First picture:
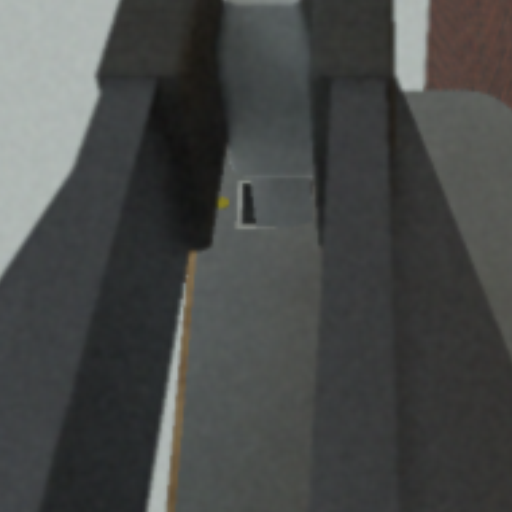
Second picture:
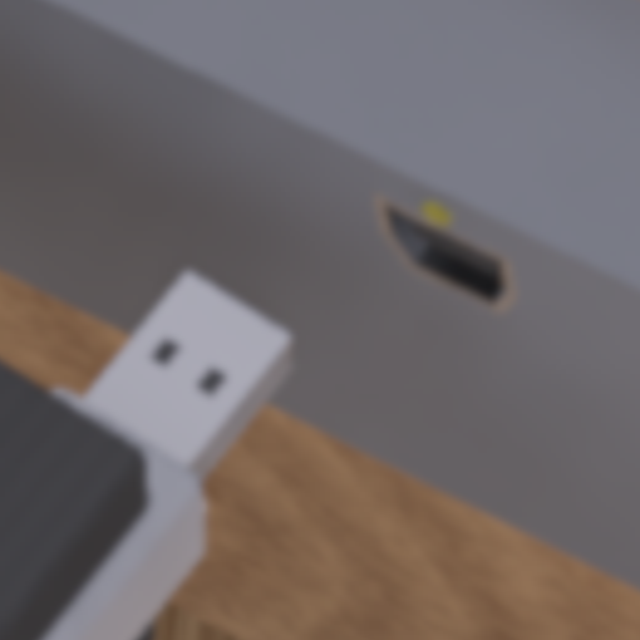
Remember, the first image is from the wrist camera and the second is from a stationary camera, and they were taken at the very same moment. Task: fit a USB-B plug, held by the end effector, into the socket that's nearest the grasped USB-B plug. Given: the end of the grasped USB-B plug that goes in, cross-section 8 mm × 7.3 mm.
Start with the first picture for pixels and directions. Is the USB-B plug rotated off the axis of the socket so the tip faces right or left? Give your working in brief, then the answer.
Tip at [286, 205]
30 mm back along its center line: [271, 32]
If it were straight, that would be at [293, 20]
The difference has a component of 22.0 px left
At about 8.79 px/mm, that's 22.0 / 8.79 = 2.5 mm
Its back end leans asin(2.5 / 30) = 5° that way, so its tip points right
Answer: Right

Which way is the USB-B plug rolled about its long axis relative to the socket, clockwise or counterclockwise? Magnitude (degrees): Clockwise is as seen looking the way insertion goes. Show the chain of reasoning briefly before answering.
Across its tip, its midline runs from [259, 205] to [314, 205]
Matched to the socket, that would run from [259, 207] to [314, 204]
So it's rolled about 5° clockwise
Answer: Clockwise, 5°

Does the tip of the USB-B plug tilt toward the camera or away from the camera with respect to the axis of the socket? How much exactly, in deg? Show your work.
Tip at [286, 205]
30 mm back along its center line: [271, 32]
If it were straight, that would be at [293, 20]
The difference has a component of 11.0 px toward the camera
At about 5.02 px/mm, that's 11.0 / 5.02 = 2.2 mm
Its back end leans asin(2.2 / 30) = 4° that way, so its tip points away from the camera
Answer: Away, 4°

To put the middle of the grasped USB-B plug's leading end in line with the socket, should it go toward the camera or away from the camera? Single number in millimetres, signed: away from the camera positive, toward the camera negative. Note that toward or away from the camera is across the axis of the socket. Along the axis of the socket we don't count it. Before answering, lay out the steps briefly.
The first picture: tip at [286, 205], socket at [268, 204]
The second picture: tip at [242, 327], socket at [448, 258]
Let g be the gap along the axis, d the offset away from the first picture's camera, and s the offset to the right in the first picture
s ≈ 2.5 mm
In the first picture it looks -0.2 mm out along the axis: 0.71 g + 0.71 d - 0.01 s = -0.2
In the second picture it looks 10.7 mm out along the axis: 0.94 g - 0.1 d + 0.32 s = 10.7
Solving: g = 9.5 mm, d = -9.7 mm
Answer: 9.7
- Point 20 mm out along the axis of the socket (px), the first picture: [271, 97]
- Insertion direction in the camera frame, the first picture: [-0.08, 0.80, 0.59]
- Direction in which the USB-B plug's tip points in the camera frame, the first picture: [0.00, 0.76, 0.65]
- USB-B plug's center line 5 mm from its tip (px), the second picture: [195, 385]
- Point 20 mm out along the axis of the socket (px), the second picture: [286, 513]
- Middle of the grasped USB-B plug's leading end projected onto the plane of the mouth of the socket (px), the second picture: [319, 208]
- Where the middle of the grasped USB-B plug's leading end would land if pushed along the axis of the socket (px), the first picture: [285, 254]

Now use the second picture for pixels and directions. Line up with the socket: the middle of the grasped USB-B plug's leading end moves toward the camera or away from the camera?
Toward

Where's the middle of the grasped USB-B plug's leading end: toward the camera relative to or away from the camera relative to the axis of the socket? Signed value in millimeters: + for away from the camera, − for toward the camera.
5.4
